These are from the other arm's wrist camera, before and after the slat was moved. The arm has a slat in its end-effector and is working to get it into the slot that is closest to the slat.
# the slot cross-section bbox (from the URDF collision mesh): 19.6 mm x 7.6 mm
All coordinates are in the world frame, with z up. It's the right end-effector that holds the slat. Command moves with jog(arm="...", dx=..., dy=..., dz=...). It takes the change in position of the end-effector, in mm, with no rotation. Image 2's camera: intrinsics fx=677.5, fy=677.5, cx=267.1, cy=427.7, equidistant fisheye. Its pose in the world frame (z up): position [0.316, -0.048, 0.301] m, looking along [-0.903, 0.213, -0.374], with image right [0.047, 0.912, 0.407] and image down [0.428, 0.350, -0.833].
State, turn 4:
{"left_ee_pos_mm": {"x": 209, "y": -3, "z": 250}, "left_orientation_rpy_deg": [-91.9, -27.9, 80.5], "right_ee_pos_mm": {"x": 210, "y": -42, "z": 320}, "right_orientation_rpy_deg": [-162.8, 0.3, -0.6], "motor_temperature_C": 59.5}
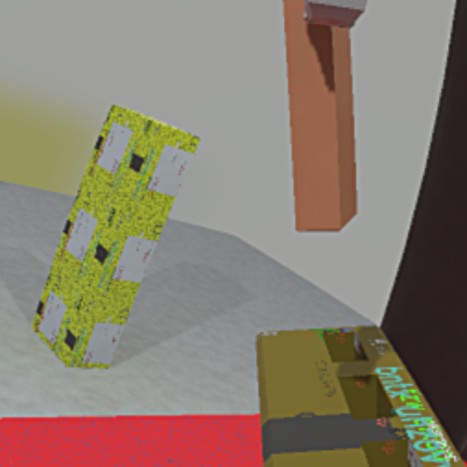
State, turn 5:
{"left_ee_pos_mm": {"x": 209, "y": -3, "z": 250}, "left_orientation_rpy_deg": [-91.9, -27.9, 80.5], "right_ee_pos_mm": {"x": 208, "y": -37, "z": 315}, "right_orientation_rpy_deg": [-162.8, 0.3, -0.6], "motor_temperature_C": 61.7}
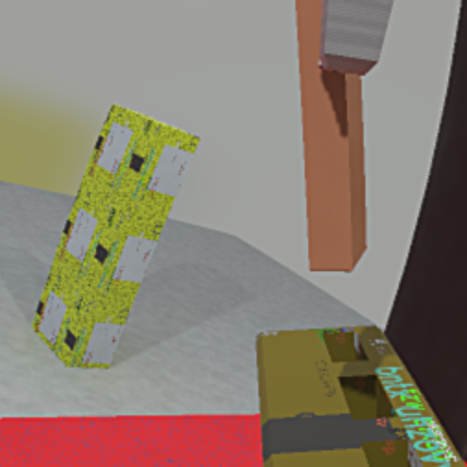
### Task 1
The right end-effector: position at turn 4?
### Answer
{"x": 210, "y": -42, "z": 320}
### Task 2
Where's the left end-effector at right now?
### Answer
{"x": 209, "y": -3, "z": 250}
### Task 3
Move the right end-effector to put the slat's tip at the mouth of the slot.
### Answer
jog(arm="right", dx=0, dy=15, dz=-20)
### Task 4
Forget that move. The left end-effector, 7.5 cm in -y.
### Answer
jog(arm="left", dx=0, dy=-75, dz=0)
